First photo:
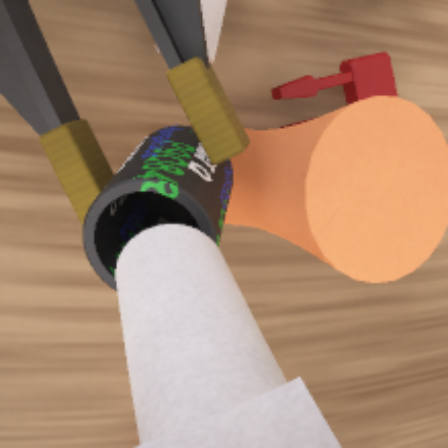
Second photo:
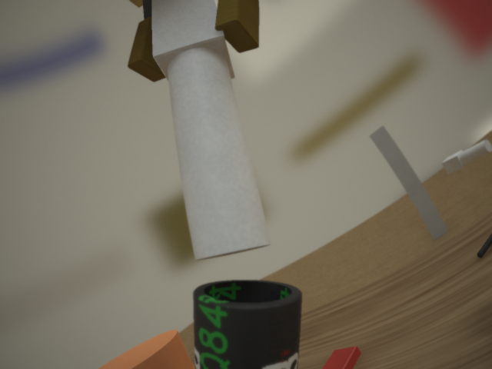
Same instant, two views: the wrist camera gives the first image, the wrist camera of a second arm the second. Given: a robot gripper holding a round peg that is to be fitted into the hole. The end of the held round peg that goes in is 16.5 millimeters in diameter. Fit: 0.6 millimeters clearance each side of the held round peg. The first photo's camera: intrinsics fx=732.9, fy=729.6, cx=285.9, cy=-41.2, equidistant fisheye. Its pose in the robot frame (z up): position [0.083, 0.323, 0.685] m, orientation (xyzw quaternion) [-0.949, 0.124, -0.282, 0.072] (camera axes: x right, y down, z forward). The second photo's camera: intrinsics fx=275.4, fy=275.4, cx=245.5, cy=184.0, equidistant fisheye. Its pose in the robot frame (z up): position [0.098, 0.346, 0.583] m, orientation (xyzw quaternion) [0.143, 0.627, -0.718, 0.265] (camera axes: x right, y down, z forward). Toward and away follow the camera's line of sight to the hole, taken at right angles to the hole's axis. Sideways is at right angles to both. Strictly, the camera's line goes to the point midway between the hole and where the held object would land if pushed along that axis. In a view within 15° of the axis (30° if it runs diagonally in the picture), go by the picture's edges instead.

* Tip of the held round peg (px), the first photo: (170, 274)
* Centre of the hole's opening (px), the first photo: (148, 243)
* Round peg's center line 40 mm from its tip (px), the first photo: (221, 429)
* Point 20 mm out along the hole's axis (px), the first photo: (121, 296)
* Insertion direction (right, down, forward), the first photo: [0.00, 0.01, 1.00]
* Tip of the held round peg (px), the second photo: (233, 253)
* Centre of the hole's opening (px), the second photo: (247, 290)
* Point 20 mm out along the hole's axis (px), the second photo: (249, 191)
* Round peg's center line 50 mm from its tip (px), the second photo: (197, 66)
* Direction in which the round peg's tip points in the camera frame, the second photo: [0.22, 0.94, -0.26]
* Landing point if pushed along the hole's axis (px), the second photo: (232, 285)
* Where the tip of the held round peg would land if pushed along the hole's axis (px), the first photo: (177, 256)
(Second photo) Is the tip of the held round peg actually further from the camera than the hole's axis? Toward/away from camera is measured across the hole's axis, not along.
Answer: Yes
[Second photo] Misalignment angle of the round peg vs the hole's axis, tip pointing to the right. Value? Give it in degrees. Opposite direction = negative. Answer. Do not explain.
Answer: 13
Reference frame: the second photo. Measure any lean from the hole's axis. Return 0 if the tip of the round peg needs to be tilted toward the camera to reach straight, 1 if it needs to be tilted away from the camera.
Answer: 1
